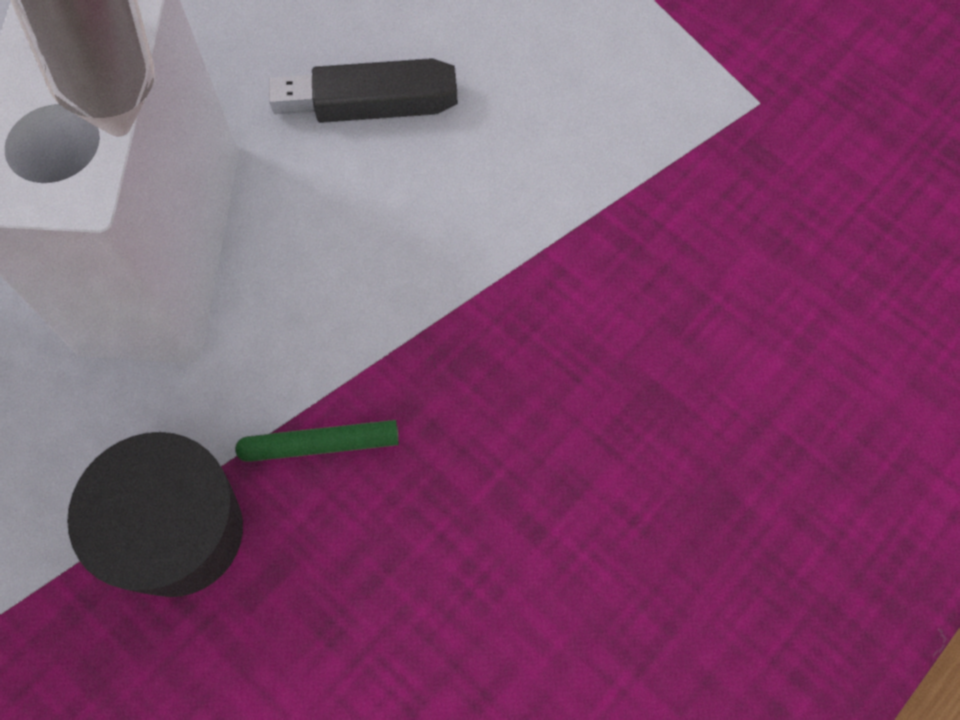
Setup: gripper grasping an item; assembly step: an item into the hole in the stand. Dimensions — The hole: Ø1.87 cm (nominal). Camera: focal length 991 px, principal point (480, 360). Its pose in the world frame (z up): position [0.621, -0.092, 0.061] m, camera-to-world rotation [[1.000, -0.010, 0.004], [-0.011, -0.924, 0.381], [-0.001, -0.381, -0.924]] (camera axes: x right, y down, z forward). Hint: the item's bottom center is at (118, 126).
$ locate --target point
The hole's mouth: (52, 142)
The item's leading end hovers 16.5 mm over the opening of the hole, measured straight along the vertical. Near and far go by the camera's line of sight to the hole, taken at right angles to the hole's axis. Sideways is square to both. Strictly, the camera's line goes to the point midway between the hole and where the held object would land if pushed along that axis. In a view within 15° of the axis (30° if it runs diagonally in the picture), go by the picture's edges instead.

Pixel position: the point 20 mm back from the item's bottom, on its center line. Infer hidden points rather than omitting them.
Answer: (94, 56)
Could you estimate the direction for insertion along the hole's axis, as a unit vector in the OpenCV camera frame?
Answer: [0.00, 0.38, 0.92]
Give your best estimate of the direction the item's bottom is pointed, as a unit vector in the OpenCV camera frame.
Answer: [-0.15, 0.35, 0.93]
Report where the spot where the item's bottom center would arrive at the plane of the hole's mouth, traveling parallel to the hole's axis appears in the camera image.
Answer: (147, 177)
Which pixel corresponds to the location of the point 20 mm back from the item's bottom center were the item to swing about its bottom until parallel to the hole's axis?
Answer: (76, 52)
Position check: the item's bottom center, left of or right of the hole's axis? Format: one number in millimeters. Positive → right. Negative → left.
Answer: 11.9
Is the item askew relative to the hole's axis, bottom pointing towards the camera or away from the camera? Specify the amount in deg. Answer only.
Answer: 6° away
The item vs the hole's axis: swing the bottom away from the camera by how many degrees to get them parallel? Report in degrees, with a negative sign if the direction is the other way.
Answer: -6
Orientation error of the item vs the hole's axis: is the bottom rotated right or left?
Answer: Left
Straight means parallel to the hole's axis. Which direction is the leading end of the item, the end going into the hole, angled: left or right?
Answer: left
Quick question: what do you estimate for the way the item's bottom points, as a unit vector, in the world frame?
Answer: [-0.15, 0.03, -0.99]
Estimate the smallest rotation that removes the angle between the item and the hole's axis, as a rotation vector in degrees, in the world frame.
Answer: [-2, -8, 0]
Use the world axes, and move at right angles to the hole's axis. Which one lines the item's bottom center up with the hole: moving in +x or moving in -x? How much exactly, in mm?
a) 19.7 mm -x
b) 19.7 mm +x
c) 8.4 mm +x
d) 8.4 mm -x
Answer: a
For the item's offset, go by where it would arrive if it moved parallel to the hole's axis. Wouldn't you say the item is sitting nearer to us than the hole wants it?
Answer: Yes
